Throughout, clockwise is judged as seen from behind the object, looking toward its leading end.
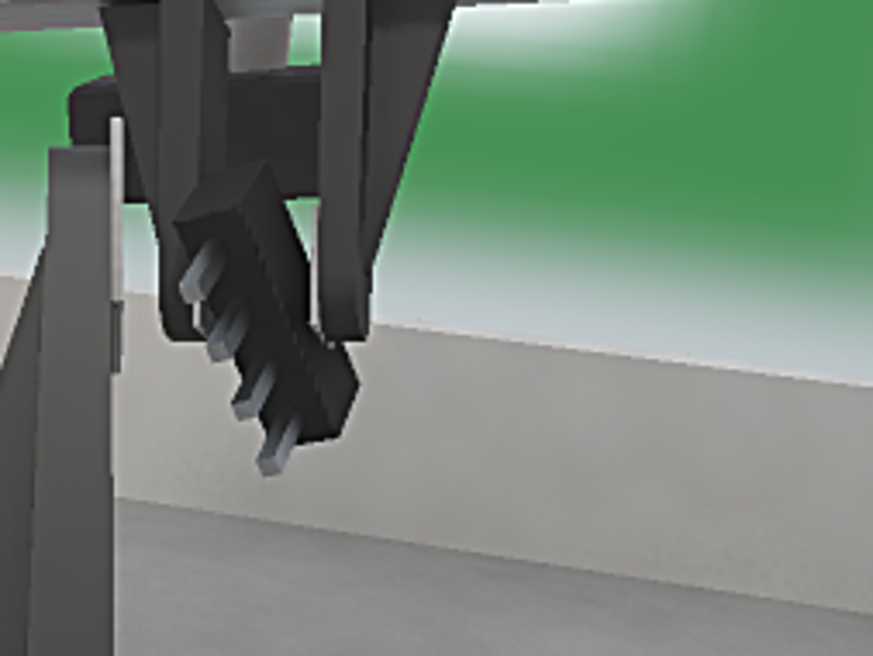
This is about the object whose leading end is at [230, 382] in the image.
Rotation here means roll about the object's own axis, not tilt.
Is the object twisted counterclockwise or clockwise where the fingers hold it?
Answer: Clockwise
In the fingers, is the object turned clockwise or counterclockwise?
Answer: Clockwise
